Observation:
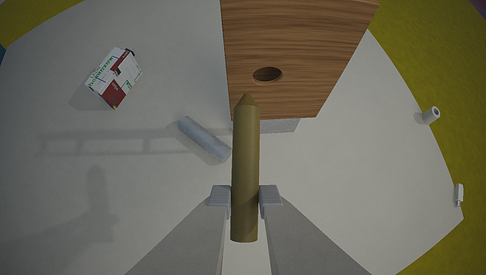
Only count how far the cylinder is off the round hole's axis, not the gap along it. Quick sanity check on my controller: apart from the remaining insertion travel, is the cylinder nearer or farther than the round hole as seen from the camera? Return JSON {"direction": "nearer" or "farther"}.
{"direction": "farther"}

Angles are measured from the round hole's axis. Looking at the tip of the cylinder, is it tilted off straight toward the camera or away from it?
Toward

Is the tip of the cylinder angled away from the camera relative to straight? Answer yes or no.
no

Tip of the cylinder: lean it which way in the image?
Left

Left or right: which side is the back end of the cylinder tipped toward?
Left

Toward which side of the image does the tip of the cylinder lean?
Right

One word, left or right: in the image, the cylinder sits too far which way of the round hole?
left

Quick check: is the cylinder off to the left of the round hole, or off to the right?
It's off to the left.
